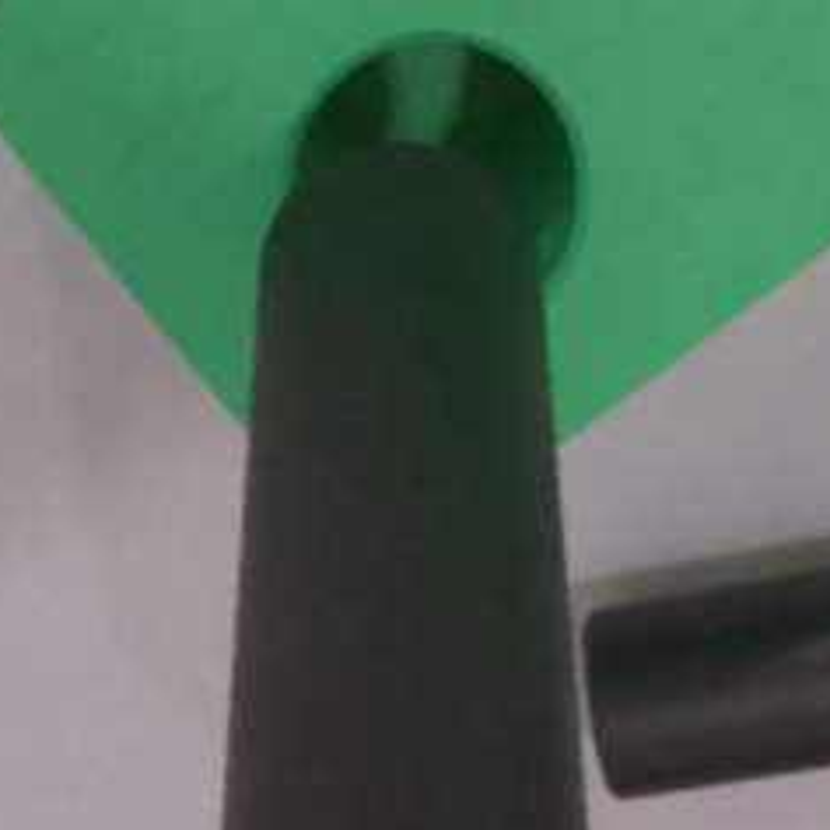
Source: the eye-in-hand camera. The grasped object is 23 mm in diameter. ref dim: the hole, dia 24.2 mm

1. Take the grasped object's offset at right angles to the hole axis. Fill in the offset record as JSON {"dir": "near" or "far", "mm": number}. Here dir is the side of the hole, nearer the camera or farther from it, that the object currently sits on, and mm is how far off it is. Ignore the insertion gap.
{"dir": "far", "mm": 2.6}

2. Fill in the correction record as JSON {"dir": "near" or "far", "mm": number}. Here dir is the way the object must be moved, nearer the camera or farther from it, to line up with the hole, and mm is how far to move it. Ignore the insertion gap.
{"dir": "near", "mm": 2.6}

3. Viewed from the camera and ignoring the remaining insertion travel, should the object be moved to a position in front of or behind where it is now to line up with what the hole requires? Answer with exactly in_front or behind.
in_front

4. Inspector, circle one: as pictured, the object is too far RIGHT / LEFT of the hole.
Left

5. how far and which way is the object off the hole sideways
3.1 mm left

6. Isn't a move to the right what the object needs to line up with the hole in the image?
Yes

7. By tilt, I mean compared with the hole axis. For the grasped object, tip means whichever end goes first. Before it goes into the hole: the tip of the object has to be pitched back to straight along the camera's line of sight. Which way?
Away from the lens
